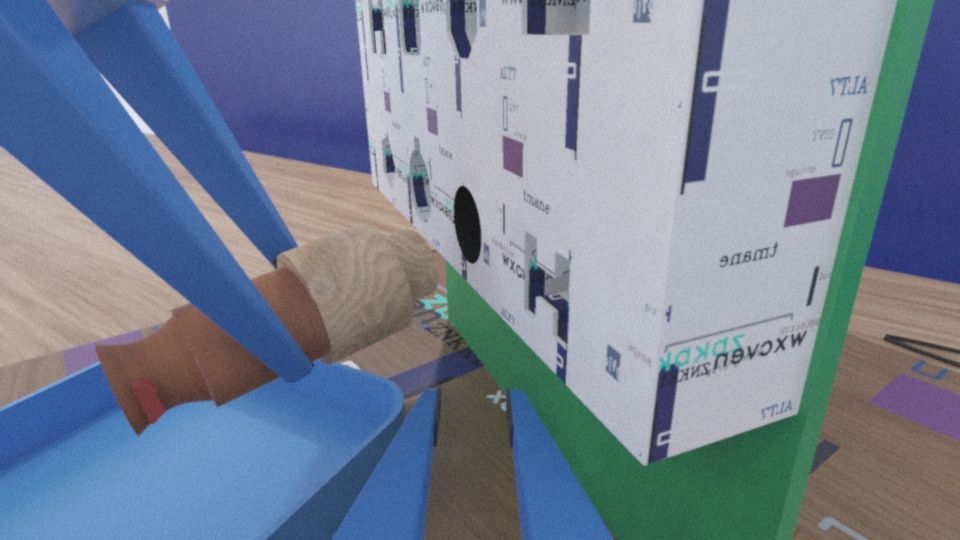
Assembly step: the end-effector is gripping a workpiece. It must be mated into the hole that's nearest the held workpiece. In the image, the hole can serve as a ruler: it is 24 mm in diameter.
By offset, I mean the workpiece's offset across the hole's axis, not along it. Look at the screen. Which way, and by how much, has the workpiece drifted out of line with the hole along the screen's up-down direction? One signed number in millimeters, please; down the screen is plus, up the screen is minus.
+9 mm
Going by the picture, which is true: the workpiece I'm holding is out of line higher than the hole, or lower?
lower
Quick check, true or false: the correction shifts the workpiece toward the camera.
True
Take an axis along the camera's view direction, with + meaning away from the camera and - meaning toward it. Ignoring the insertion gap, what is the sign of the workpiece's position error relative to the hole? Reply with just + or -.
+
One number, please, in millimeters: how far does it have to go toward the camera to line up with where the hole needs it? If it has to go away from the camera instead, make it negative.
+10 mm
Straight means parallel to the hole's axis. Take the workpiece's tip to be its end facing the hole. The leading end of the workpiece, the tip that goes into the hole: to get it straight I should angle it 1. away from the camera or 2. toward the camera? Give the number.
2
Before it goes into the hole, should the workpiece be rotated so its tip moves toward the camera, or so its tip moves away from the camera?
It should be rotated so its tip moves toward the camera.
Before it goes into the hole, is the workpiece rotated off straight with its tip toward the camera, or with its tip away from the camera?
It's rotated with its tip away from the camera.
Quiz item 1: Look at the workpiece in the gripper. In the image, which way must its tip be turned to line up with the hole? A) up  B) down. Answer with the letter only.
B
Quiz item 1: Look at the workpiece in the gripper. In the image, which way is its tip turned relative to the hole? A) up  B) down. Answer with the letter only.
A
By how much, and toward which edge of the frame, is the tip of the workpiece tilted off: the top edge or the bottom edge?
12° toward the top edge
